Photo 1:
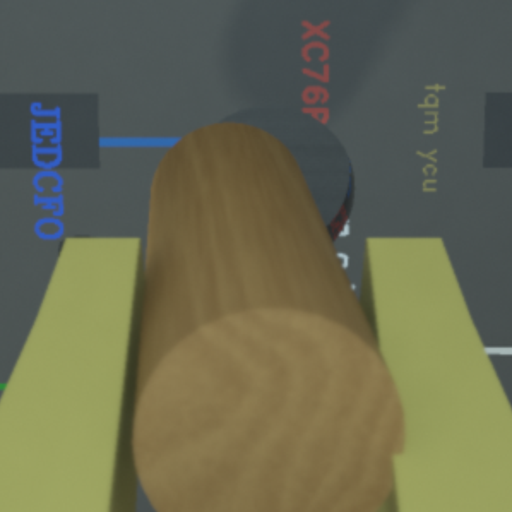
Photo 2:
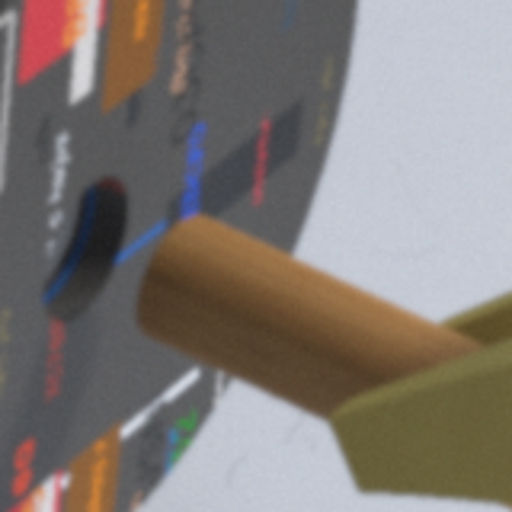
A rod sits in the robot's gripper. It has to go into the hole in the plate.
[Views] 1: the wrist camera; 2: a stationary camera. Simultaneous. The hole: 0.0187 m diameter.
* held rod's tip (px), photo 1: (228, 198)
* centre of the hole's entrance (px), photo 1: (269, 188)
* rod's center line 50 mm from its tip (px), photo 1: (267, 421)
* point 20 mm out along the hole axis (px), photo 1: (272, 246)
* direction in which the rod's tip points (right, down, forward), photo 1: [-0.05, -0.16, 0.99]
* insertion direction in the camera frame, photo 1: [0.01, -0.18, 0.98]
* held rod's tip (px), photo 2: (175, 276)
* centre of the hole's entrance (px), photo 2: (86, 250)
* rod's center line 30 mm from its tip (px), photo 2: (387, 375)
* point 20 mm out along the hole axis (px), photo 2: (230, 309)
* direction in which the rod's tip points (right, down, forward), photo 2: [-0.76, -0.40, 0.52]
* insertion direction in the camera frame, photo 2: [-0.80, -0.36, 0.49]
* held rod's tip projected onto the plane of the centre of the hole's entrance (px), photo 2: (104, 247)
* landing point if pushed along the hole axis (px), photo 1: (230, 173)
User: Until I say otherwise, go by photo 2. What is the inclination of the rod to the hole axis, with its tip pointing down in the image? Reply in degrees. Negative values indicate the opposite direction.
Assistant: -3
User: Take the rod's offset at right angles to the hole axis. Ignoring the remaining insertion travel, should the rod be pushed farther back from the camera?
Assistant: No.
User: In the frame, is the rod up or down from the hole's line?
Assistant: It's up from the line in the frame.
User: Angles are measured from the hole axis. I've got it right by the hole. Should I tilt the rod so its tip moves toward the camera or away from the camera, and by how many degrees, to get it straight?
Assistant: Tip toward the camera, 3°
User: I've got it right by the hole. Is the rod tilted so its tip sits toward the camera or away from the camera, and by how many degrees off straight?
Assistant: Tip away from the camera, 3°
